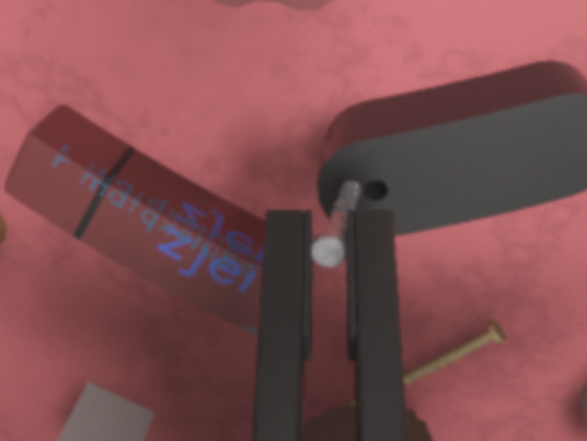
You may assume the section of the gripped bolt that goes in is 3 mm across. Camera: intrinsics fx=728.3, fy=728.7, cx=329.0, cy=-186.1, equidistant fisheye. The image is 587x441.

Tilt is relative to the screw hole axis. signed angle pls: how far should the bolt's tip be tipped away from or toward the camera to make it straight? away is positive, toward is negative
-5.4°
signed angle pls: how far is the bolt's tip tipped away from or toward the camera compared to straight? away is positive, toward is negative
+5.4°
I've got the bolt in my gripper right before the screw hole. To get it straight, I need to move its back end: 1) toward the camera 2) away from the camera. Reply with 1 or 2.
2
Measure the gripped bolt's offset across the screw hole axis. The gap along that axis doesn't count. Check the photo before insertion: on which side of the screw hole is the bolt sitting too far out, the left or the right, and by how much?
The left, 3.7 mm
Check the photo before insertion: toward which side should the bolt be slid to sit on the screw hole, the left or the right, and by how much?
The right, 3.7 mm
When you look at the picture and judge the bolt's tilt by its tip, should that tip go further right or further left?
The tip should go further left.
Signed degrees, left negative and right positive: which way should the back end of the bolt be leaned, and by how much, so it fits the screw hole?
+6.0°
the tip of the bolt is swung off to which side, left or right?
right
